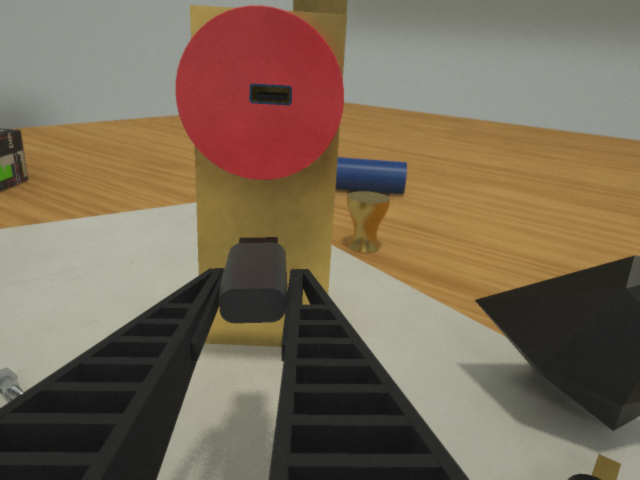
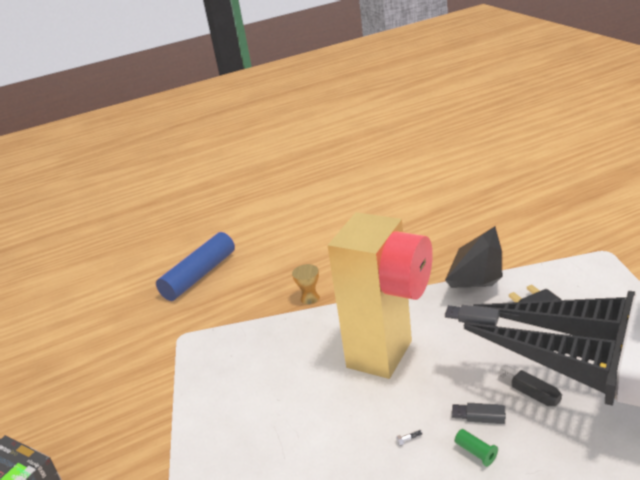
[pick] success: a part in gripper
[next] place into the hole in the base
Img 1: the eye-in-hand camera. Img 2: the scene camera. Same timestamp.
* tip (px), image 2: (446, 311)
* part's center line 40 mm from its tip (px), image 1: (253, 299)
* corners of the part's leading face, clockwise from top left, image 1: (239, 237), (277, 236), (278, 250), (240, 250)
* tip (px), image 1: (258, 243)
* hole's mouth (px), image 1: (270, 94)

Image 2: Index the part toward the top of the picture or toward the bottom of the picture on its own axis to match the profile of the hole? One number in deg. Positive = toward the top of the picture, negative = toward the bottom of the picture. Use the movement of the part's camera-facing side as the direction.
+2

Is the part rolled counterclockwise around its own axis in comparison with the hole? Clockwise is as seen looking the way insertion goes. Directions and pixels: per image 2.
yes
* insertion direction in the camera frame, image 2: [-0.88, -0.15, 0.46]
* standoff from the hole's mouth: 19 mm

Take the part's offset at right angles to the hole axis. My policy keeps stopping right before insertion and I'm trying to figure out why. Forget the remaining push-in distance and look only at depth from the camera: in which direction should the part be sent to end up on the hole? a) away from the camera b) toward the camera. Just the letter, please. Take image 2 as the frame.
b

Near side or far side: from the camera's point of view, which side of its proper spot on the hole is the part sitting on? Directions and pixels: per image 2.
Far side
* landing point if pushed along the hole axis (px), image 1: (264, 224)

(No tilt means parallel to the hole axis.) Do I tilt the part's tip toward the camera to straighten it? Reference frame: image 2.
No.

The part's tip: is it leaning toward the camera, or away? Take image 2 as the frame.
toward
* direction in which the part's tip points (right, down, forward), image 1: [-0.08, -0.33, 0.94]

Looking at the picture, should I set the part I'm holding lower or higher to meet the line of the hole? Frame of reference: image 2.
higher
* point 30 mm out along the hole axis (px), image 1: (261, 104)
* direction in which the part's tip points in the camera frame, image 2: [-0.90, -0.09, 0.42]
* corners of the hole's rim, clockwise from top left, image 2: (425, 258), (425, 263), (420, 271), (419, 266)
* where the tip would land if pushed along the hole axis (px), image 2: (425, 307)
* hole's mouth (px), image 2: (422, 264)
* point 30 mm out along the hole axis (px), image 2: (457, 270)
